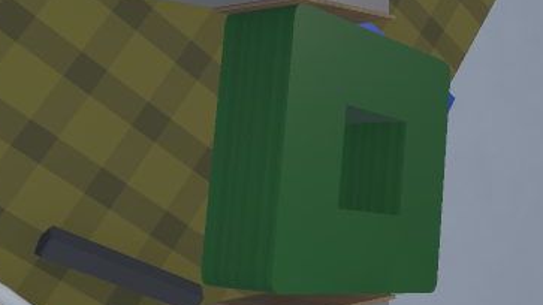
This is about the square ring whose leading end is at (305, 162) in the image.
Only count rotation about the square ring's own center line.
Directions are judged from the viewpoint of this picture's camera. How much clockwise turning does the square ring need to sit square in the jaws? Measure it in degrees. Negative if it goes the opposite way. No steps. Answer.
-7
